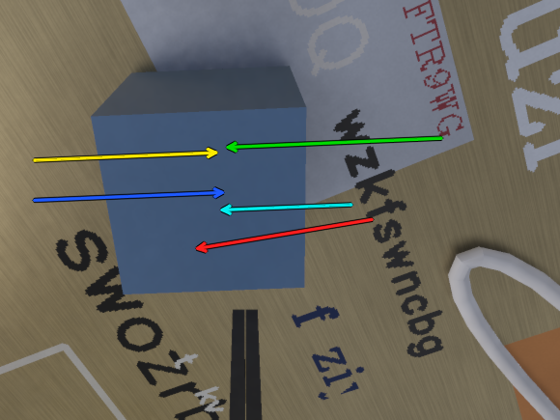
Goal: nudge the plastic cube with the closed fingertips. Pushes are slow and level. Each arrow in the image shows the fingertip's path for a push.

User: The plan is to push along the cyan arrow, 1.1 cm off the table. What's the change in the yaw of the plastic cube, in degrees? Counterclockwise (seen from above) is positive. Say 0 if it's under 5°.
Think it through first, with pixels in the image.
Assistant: The push goes from [351, 204] to [222, 209].
In the image, it goes mostly left.
The center of mass is at [211, 172]. Projected to the push's height, it's at [214, 157].
The push's line passes below the center of mass.
Pushing left, below the center of mass, turns it clockwise.
Answer: -24
